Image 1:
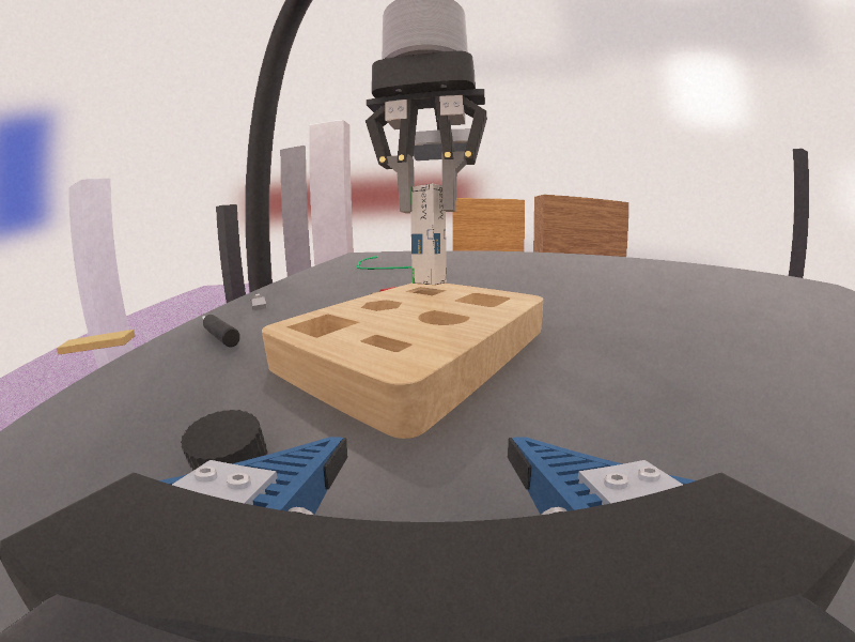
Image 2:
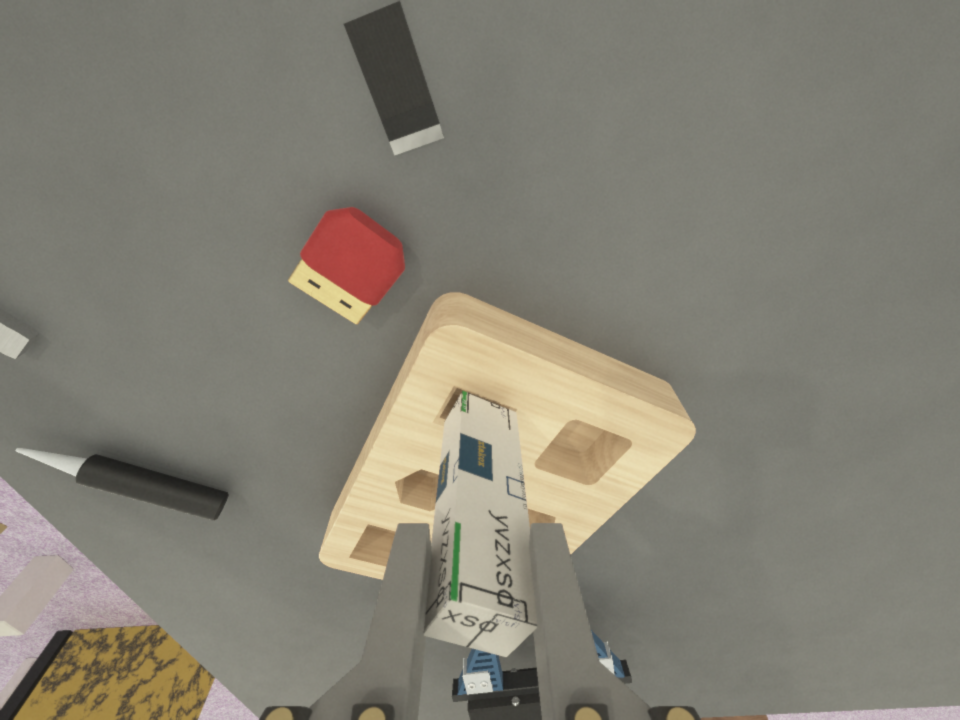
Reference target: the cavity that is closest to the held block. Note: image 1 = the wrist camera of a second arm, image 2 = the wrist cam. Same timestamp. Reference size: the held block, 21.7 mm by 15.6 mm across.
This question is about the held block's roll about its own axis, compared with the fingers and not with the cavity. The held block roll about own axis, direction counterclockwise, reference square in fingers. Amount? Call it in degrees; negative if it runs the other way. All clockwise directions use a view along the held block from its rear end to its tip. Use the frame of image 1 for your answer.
-27
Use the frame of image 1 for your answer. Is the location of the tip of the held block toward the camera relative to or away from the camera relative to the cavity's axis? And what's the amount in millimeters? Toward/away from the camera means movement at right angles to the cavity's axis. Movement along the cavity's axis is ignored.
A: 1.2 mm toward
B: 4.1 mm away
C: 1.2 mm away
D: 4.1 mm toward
B
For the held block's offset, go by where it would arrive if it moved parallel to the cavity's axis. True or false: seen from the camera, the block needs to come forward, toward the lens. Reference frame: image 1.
True
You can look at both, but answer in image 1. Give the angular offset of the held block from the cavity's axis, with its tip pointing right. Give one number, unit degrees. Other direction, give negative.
0
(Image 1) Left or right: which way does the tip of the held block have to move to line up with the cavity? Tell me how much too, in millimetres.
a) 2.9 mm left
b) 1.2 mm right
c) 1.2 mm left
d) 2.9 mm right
a
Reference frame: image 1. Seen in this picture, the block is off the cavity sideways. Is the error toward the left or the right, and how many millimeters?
Toward the right, 2.9 mm
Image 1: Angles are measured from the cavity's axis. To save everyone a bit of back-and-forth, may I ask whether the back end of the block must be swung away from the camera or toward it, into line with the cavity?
Toward
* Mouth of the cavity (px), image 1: [425, 291]
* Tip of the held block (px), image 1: [429, 283]
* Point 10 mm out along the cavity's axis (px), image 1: [425, 278]
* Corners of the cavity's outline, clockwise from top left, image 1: [407, 291], [420, 287], [443, 290], [431, 294]
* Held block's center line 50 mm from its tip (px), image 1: [428, 219]
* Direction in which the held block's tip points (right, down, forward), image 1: [0.02, 0.97, 0.23]
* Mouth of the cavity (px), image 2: [474, 415]
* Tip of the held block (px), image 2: [480, 416]
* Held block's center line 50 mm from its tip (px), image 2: [480, 531]
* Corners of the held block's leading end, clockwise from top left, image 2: [462, 389], [516, 411], [496, 441], [444, 421]
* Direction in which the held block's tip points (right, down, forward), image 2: [0.00, -0.51, 0.86]
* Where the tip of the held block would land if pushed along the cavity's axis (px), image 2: [480, 406]
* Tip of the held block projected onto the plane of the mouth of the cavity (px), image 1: [429, 289]
